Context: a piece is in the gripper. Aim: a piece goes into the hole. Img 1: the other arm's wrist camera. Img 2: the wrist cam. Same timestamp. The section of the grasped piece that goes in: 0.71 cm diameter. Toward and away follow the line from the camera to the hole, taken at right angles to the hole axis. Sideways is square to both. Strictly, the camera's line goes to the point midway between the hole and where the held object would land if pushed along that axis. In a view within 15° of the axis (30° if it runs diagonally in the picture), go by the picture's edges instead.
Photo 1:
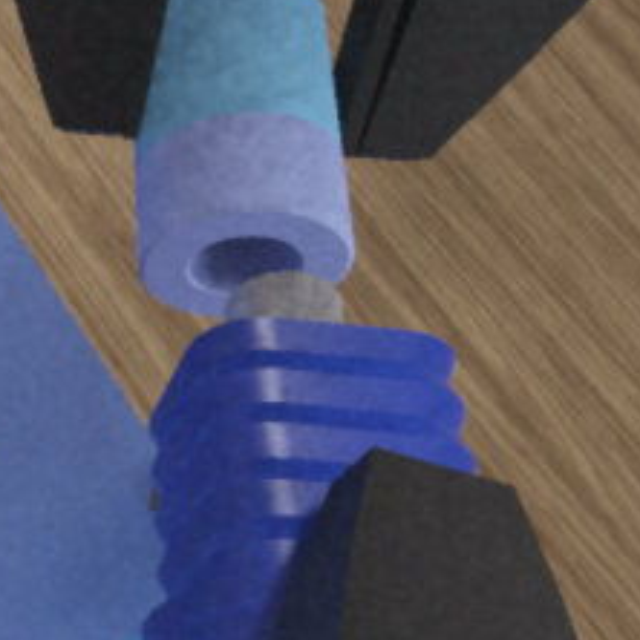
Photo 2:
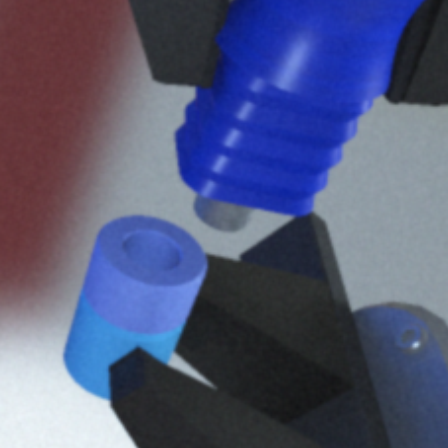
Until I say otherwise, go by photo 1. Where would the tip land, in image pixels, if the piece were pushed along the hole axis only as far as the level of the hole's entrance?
(272, 213)

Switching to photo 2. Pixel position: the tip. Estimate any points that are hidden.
(219, 214)

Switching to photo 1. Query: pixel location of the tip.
(280, 302)

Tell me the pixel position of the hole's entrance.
(244, 267)

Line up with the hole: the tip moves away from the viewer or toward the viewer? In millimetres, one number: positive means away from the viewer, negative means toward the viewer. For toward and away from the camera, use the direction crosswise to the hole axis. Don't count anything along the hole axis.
+6.3

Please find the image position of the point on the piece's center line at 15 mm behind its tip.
(305, 505)

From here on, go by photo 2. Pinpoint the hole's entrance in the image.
(152, 249)

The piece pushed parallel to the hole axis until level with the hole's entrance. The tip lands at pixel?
(202, 256)

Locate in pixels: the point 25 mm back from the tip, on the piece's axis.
(305, 38)
